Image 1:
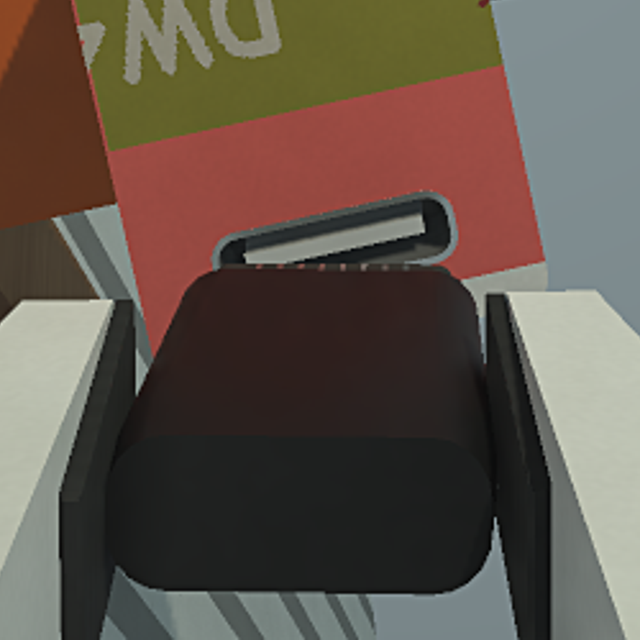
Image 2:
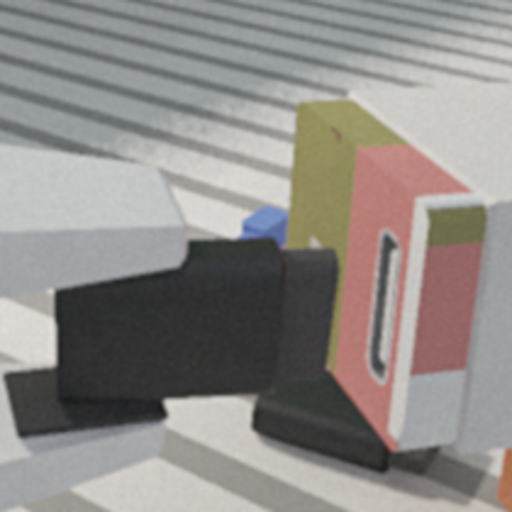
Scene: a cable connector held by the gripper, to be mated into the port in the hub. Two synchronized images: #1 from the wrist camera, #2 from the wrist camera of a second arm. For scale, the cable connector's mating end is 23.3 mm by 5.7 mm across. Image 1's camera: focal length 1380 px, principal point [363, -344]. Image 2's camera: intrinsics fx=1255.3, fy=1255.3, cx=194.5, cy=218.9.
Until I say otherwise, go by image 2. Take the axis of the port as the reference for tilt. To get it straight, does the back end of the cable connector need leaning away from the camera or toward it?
Toward the camera
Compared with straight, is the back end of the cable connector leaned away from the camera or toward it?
Away from the camera
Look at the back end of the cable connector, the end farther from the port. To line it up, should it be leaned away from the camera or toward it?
Toward it
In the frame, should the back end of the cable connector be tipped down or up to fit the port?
down
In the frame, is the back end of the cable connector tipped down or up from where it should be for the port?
up
